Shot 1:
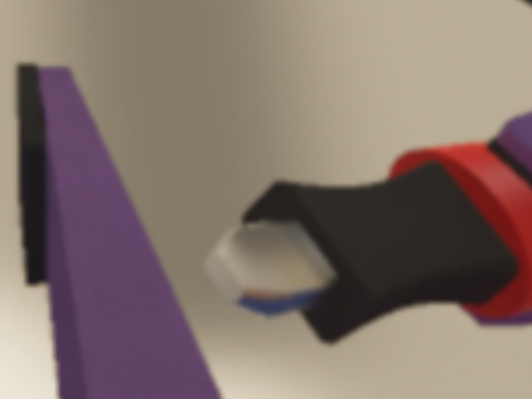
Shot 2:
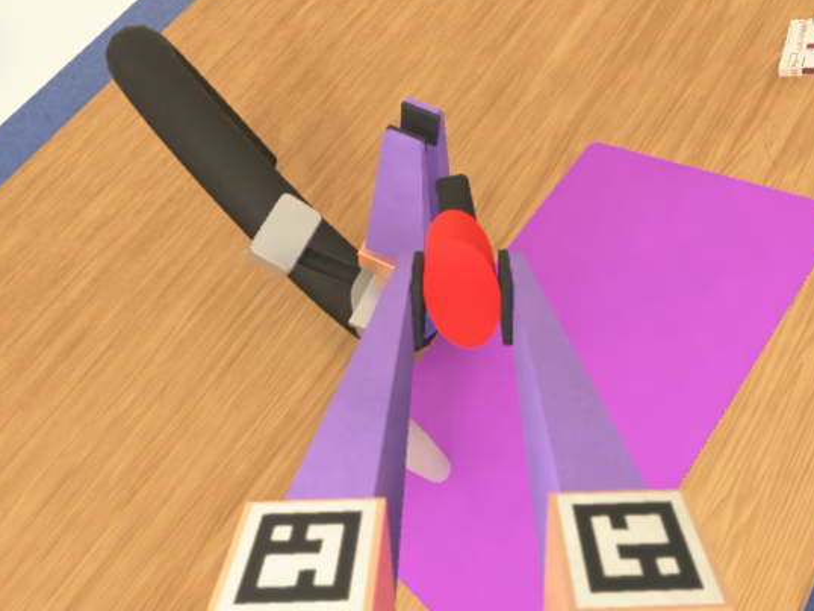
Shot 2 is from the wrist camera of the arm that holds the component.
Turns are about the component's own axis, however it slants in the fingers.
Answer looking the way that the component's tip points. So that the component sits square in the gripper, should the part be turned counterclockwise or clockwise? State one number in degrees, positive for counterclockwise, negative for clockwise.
-10

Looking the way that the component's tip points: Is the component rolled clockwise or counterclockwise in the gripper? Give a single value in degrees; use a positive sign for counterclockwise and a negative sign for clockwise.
10

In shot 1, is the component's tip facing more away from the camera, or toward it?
toward
